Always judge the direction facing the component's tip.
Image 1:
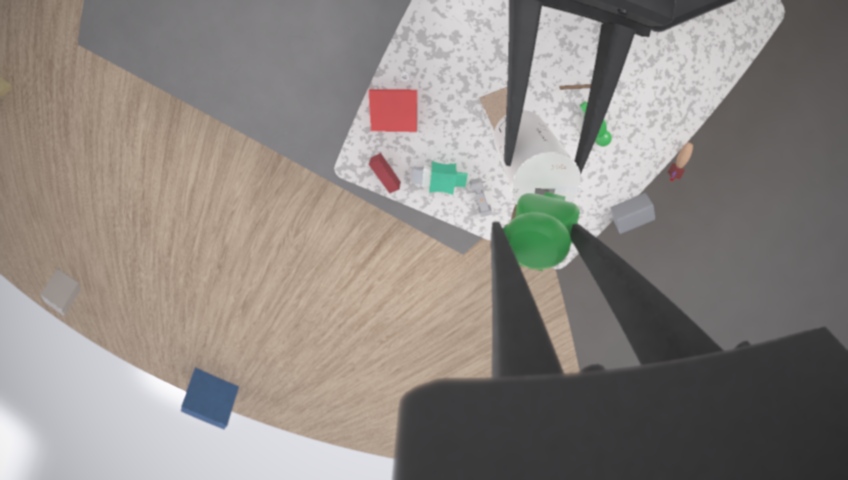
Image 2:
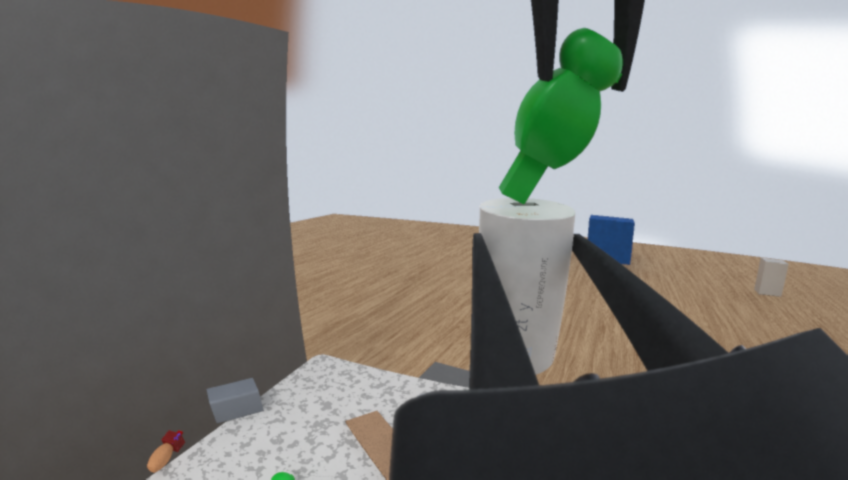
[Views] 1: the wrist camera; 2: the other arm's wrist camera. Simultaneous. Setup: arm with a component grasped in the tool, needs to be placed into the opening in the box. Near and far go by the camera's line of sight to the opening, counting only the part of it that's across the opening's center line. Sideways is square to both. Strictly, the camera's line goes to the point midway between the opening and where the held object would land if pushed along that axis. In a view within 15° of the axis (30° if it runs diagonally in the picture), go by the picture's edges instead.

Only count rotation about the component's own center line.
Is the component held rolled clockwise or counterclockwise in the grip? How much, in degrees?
Counterclockwise, 4 deg
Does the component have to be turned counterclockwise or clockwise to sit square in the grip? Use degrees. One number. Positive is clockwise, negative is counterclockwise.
4
